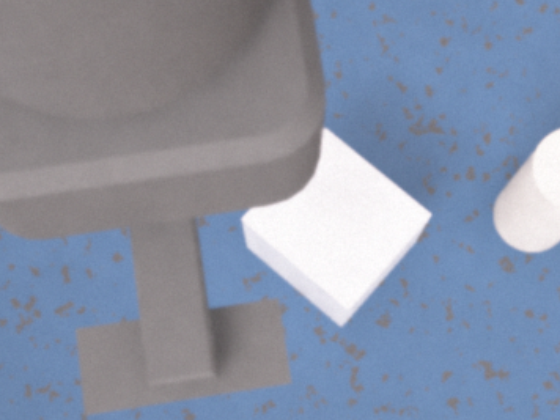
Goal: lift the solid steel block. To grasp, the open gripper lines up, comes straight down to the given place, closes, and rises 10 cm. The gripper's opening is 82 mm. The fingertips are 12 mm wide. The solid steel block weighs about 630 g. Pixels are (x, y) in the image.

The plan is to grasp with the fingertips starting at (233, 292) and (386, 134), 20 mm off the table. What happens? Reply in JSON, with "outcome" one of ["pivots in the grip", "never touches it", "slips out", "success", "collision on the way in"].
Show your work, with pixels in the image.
Way in: clear.
The fingers overlap it by 18 mm from their tips.
Width at the pads: 43 mm
Once gripped, the pads press on it head-on.
Weight: about 630 g
Center of mass: (333, 231), 11 mm horizontally from the middle of where it's gripped
The pads can hold that.
Answer: {"outcome": "success"}
